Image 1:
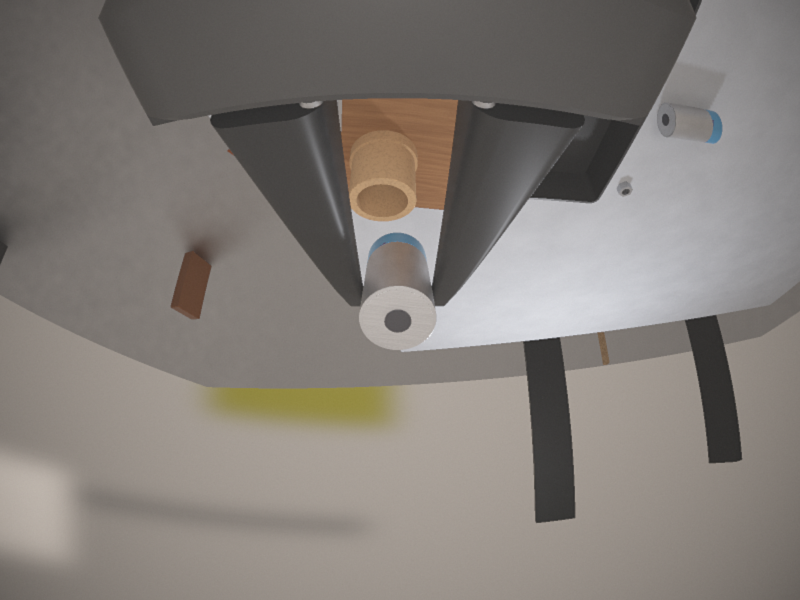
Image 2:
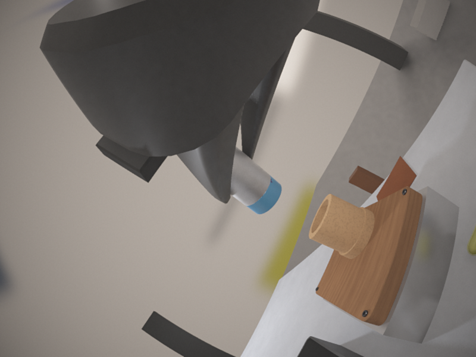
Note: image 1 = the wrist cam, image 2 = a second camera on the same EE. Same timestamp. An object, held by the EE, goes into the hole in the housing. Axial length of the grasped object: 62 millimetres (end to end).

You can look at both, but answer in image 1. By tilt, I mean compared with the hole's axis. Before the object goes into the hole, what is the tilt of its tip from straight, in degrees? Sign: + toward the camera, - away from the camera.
-34°
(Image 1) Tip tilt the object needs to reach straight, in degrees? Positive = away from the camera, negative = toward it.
-34°
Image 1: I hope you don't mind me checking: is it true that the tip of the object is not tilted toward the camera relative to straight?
Yes
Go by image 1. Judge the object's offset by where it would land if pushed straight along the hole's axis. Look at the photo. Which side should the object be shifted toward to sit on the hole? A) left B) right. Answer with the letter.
A
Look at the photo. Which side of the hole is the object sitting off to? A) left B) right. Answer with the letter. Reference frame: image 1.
B
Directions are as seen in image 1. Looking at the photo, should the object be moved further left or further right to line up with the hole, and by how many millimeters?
Further left, 10 mm
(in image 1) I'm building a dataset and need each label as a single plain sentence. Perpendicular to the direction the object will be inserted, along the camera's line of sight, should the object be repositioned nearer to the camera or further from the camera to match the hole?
It should be repositioned further from the camera.
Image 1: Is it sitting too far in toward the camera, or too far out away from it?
Too far in toward the camera
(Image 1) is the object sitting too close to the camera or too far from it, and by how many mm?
too close to the camera, 10 mm
